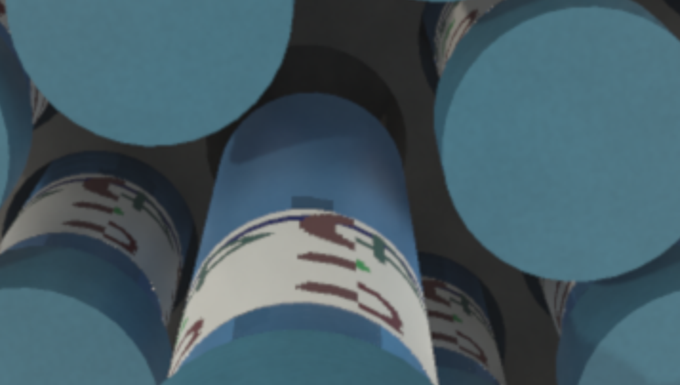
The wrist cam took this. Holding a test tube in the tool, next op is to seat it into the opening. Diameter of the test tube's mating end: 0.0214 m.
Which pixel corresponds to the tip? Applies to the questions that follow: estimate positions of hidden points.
[311, 182]

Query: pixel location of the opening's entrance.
[306, 144]

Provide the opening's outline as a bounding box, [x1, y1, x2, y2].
[206, 44, 406, 241]

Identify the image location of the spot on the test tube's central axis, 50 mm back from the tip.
[306, 318]

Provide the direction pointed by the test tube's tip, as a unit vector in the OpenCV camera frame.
[0.00, -0.33, 0.94]

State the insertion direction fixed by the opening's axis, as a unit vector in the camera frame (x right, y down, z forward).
[0.00, -0.33, 0.94]

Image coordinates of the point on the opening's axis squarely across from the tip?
[304, 178]

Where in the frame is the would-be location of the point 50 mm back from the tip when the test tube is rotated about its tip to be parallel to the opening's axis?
[305, 318]

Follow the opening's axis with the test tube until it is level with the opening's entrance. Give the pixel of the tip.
[312, 149]

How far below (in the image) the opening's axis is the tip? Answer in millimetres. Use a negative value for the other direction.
0.5

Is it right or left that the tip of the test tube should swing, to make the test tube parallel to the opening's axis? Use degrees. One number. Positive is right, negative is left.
0.1

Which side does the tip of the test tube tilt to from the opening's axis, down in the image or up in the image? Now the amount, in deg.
0.0 deg
